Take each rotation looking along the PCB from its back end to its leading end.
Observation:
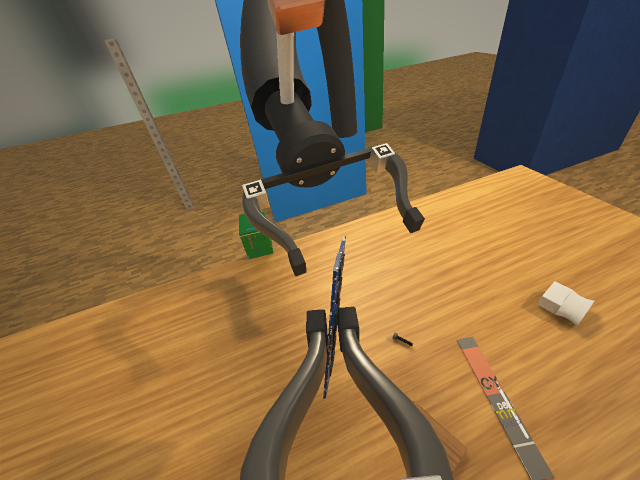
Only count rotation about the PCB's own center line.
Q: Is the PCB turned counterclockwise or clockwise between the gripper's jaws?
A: clockwise
